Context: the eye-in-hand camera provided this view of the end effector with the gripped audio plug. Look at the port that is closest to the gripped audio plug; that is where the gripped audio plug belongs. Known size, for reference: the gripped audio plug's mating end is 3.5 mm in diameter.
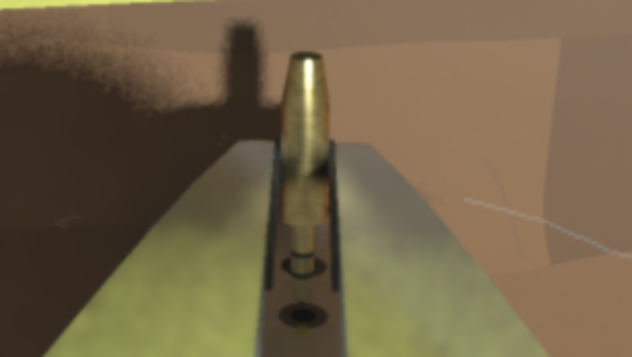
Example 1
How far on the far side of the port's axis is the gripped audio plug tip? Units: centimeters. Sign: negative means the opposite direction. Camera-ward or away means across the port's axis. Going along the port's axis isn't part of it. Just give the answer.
-0.07
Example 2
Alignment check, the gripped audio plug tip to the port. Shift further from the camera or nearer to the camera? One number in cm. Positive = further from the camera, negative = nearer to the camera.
0.07
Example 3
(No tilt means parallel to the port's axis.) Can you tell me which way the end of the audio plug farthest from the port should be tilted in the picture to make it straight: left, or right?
Right
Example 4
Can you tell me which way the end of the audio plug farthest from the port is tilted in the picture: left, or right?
Left
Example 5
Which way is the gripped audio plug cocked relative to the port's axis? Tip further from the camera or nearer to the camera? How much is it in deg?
nearer, 0.4°
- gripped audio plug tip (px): (301, 298)
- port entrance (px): (303, 315)
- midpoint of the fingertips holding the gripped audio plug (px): (304, 152)
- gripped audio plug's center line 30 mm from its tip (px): (305, 116)
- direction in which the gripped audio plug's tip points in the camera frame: [-0.03, 0.92, 0.38]
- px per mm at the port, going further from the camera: 3.3
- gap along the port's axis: 0.35 cm
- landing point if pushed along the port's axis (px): (300, 317)
